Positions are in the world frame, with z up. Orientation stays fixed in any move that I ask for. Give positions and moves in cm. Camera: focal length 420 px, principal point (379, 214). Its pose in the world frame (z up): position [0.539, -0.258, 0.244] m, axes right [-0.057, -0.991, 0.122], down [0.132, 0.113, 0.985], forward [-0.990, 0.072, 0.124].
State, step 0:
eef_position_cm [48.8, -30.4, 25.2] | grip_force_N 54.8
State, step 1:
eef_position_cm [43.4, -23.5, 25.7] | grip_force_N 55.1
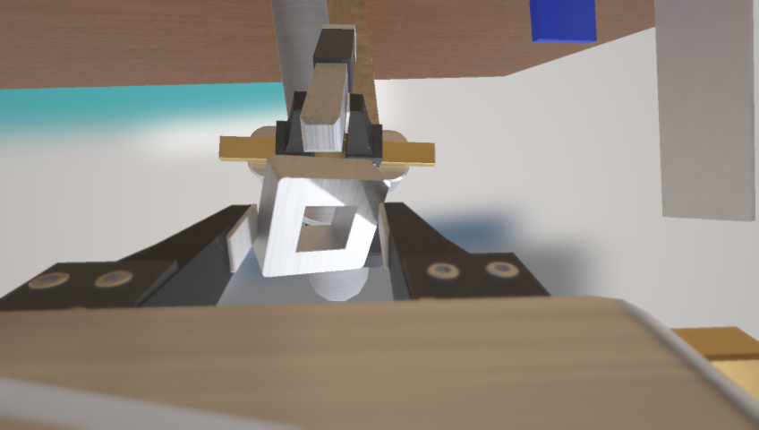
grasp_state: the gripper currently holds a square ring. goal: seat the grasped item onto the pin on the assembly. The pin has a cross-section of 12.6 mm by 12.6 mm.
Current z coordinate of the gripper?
25.7 cm

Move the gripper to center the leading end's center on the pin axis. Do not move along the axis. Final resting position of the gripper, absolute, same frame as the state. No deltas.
[43.5, -23.5, 25.5]

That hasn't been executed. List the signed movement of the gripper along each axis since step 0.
[-5.4, 6.9, 0.5]
